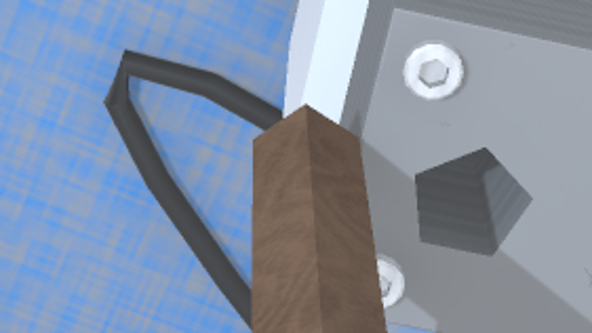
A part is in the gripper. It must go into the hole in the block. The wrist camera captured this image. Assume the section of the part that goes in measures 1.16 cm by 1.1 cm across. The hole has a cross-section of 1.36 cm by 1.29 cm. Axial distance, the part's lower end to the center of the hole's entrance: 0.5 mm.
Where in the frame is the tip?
[306, 154]

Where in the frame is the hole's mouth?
[469, 204]

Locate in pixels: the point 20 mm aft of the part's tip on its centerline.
[312, 245]

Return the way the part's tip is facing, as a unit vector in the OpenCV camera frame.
[-0.05, -0.43, 0.90]

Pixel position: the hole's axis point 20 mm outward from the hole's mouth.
[485, 292]

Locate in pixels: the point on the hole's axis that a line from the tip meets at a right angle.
[469, 206]

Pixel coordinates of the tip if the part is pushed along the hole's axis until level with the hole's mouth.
[306, 152]

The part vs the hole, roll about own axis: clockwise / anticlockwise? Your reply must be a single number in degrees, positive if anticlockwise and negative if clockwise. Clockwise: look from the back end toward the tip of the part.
+12.7

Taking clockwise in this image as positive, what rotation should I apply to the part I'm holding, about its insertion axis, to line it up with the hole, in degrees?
+12.7°

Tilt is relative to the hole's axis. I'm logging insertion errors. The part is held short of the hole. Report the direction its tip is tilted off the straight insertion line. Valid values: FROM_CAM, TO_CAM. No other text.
TO_CAM

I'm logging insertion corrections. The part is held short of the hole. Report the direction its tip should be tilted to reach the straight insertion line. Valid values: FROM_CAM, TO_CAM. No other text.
FROM_CAM

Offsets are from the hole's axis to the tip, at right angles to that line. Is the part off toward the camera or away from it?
toward

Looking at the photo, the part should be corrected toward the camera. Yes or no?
No

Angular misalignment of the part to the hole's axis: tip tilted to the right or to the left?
left

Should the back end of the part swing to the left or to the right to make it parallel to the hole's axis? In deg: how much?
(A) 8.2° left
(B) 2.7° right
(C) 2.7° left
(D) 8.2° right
C
